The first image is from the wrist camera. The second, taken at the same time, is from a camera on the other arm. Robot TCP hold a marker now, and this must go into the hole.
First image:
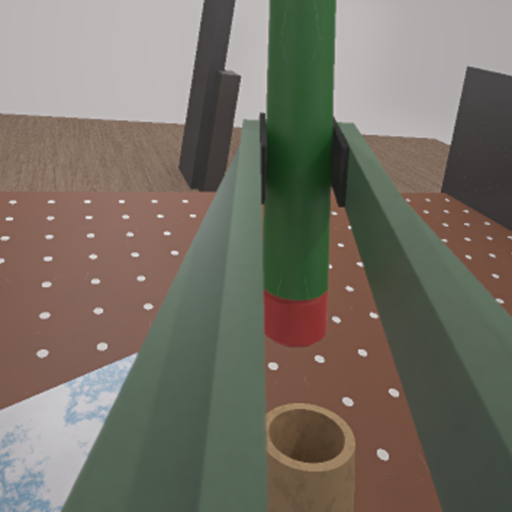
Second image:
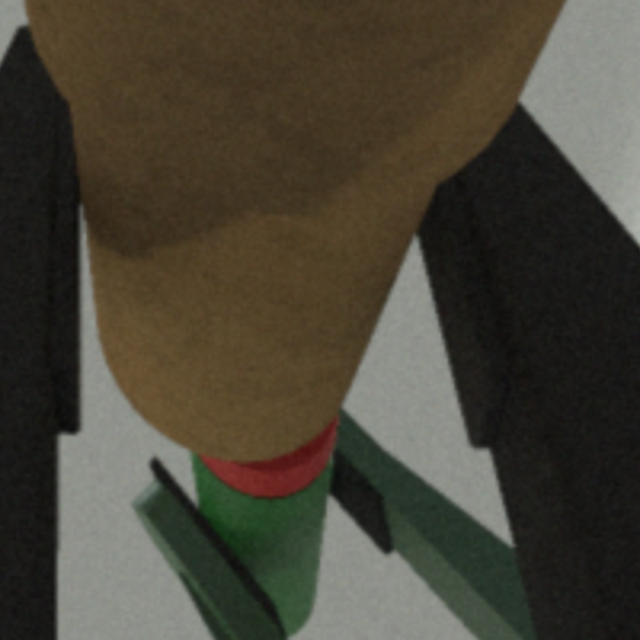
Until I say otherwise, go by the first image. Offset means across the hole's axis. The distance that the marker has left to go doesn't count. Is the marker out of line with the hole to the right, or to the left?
left
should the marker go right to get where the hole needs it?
yes
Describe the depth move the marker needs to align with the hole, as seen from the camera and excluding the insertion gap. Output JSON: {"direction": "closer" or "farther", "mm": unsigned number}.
{"direction": "farther", "mm": 2.0}
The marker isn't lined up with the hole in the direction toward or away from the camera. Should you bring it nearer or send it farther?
Farther
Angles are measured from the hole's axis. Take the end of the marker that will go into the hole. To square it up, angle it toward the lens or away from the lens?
Toward the lens
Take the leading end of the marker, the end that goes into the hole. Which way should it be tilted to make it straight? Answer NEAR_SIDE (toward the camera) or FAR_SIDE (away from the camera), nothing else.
NEAR_SIDE
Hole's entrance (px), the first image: (306, 434)
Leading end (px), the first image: (293, 330)
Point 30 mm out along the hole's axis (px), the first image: (311, 274)
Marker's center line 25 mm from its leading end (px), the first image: (296, 202)
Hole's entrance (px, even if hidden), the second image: (224, 313)
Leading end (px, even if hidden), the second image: (258, 379)
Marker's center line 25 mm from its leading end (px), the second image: (259, 467)
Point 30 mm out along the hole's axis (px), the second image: (211, 420)
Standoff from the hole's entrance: 20.0 mm
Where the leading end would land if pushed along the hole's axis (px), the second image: (275, 301)
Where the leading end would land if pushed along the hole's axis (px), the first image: (289, 439)
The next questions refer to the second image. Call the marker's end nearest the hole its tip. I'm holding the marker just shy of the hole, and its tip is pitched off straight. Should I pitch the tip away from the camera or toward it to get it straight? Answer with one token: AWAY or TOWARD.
TOWARD
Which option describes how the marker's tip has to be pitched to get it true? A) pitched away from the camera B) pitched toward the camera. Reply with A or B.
B
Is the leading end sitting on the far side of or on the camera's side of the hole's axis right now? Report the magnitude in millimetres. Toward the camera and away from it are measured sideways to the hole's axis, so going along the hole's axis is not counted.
Far side, 1.9 mm
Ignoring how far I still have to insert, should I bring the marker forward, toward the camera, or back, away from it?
I should bring it forward.
